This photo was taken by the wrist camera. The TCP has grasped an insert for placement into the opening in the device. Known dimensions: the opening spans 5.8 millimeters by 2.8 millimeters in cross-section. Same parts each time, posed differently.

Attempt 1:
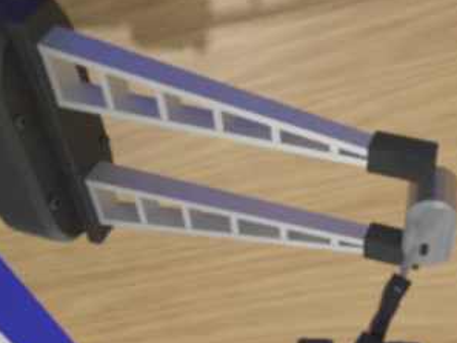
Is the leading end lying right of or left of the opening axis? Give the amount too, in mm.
Left, 3.0 mm
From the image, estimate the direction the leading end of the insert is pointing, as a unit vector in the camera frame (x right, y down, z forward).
[0.37, -0.73, 0.58]
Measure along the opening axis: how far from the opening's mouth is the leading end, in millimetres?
5.0 mm

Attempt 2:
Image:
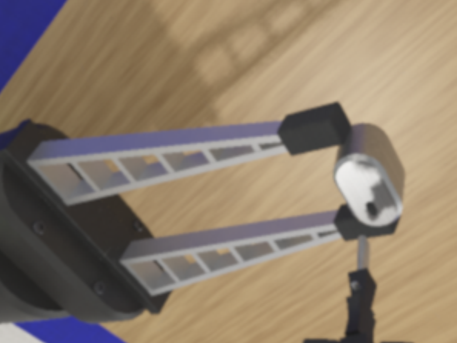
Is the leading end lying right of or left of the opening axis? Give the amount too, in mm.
Left, 0.8 mm
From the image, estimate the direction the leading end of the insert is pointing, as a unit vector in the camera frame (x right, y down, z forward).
[0.05, -0.79, 0.61]
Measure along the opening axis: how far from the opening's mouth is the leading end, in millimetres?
7.8 mm

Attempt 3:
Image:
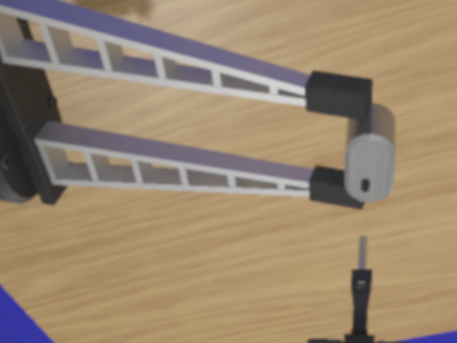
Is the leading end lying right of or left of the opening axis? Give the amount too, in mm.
0.0 mm
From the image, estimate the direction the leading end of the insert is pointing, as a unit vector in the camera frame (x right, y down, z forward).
[0.05, -0.79, 0.61]
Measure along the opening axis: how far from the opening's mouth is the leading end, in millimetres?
25.1 mm

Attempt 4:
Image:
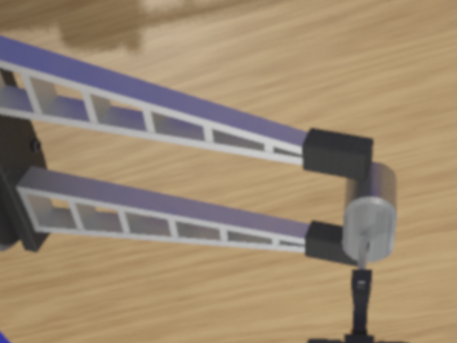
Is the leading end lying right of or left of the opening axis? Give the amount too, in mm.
Left, 0.4 mm
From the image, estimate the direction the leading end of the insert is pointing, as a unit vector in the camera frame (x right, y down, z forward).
[0.05, -0.79, 0.61]
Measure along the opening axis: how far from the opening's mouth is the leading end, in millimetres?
1.3 mm

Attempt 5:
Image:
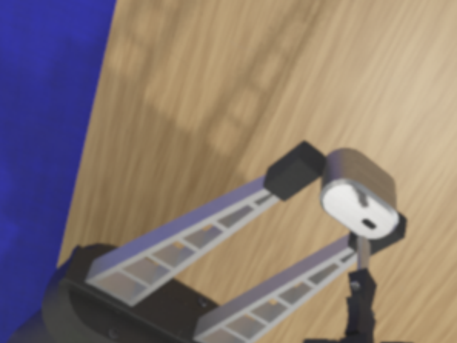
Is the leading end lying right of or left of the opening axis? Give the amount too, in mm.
Left, 1.6 mm
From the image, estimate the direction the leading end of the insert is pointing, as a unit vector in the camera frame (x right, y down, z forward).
[0.05, -0.79, 0.61]
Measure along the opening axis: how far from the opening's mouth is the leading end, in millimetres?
11.1 mm

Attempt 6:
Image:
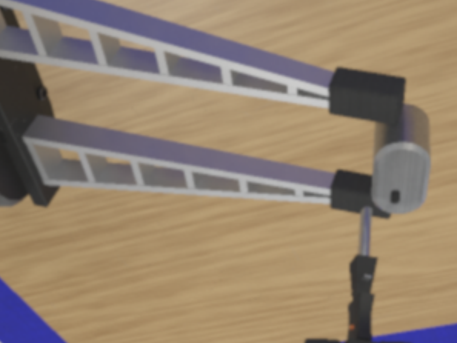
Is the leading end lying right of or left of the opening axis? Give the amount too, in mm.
Left, 8.1 mm
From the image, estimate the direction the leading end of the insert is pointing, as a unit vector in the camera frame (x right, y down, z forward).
[0.07, -0.96, 0.27]
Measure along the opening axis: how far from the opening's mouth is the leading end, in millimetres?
5.6 mm

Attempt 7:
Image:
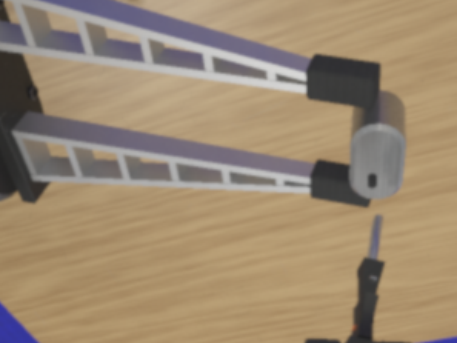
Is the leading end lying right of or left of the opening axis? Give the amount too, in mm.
Right, 1.9 mm
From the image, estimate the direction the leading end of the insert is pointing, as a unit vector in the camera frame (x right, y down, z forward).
[0.14, -0.92, 0.37]
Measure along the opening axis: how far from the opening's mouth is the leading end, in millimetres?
11.9 mm
